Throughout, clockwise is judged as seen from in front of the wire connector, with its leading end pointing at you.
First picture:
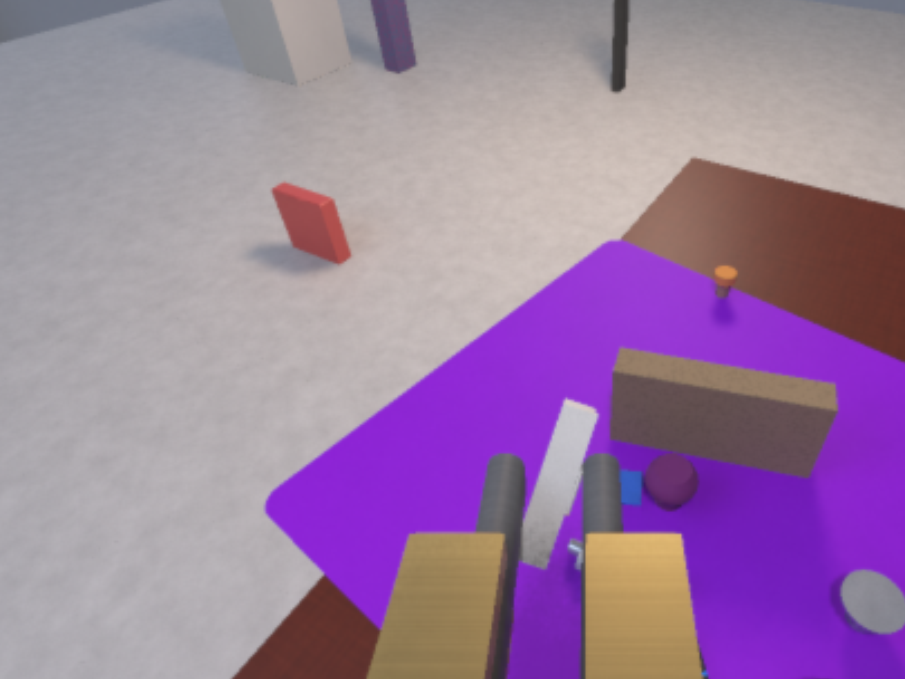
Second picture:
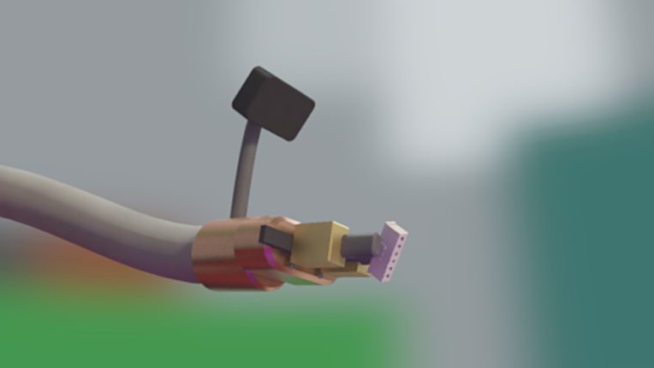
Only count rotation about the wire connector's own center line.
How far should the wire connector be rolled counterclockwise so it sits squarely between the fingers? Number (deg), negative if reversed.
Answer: -19
